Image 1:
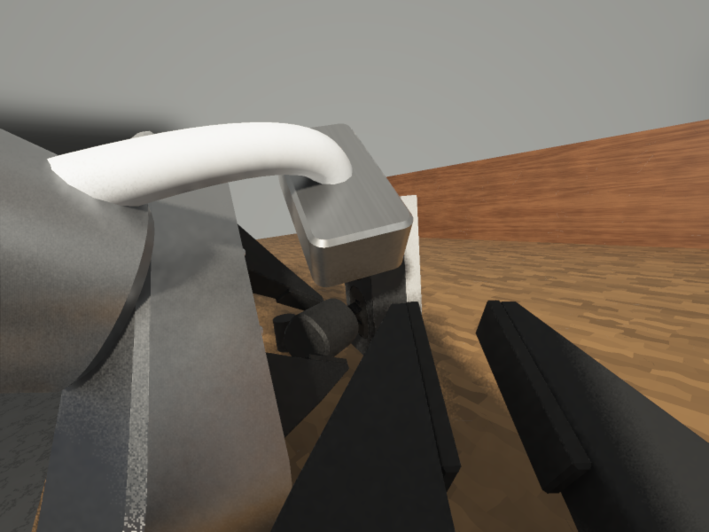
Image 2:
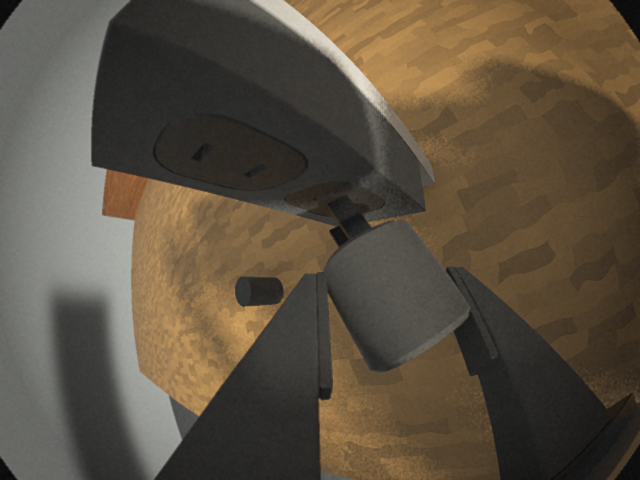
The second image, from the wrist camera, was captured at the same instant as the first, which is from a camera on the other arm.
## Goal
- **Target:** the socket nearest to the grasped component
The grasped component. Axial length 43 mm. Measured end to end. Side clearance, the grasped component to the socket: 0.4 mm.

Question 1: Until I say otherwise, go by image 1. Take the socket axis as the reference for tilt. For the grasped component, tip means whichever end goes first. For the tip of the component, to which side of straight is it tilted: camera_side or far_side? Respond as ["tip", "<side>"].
["tip", "far_side"]

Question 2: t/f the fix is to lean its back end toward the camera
false

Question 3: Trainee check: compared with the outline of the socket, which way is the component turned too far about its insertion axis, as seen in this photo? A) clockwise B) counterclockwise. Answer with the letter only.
A

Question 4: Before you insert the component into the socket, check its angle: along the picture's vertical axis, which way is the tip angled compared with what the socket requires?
Up
